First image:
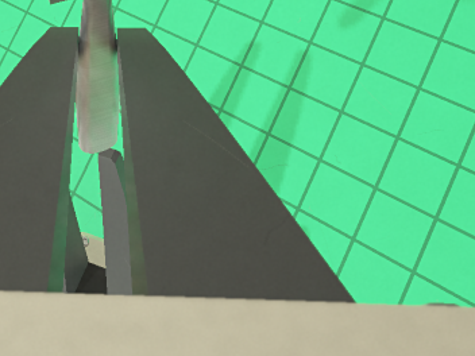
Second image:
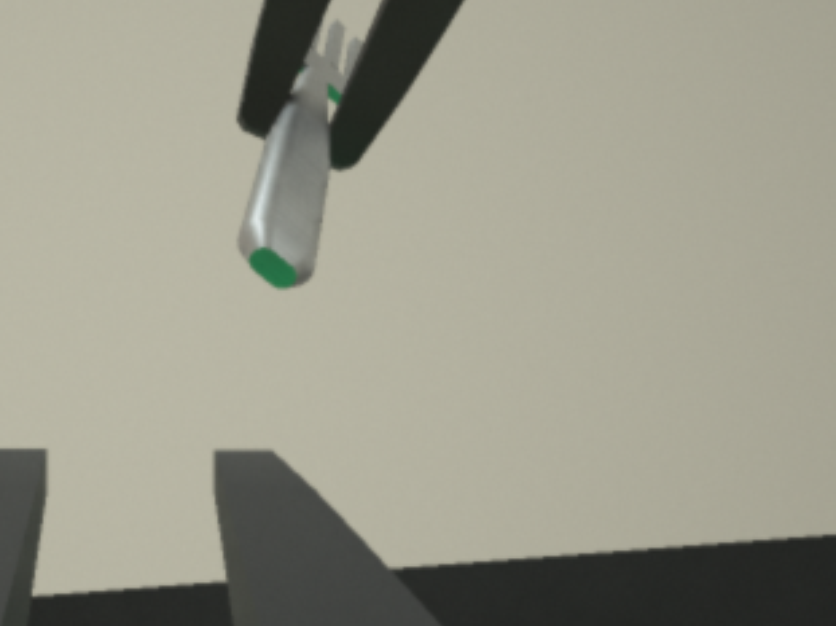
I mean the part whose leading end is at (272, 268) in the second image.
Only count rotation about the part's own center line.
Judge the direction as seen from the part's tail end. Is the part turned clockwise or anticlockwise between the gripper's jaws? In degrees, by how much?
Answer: anticlockwise, 18.2°

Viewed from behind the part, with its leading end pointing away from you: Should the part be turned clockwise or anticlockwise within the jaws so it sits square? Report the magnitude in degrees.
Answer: clockwise, 18.2°

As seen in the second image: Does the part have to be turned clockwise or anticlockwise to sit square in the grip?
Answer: anticlockwise

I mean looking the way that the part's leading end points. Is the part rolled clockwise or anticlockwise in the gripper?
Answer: anticlockwise
